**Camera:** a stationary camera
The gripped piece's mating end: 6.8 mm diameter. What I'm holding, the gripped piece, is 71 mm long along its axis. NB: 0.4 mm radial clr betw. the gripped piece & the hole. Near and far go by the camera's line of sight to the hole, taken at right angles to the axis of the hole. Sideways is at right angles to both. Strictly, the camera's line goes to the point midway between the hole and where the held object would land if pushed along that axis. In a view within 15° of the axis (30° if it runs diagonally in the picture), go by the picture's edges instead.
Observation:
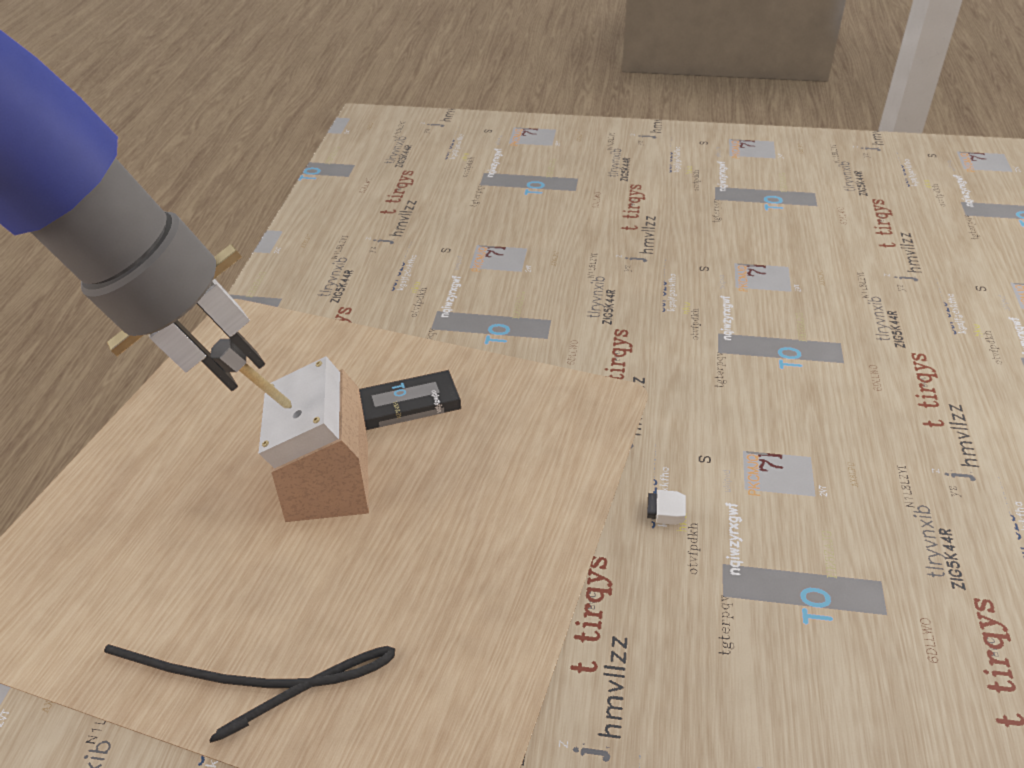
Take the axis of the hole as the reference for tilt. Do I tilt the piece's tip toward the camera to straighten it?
Yes.
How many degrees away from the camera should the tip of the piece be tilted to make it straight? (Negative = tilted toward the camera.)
-5.8°
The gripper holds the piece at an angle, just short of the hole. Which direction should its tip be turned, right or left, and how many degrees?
Left, 5.0 degrees
